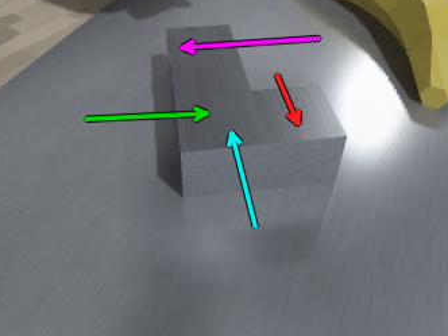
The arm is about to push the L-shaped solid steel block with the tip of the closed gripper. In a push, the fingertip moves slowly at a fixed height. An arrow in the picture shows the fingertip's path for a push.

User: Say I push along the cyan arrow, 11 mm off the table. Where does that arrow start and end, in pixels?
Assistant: From [255, 226] to [231, 133]

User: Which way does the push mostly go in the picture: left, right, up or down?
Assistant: up

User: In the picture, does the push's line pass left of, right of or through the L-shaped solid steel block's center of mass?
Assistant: Through it

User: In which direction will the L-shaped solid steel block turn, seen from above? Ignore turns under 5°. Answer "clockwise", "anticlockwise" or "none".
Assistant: none
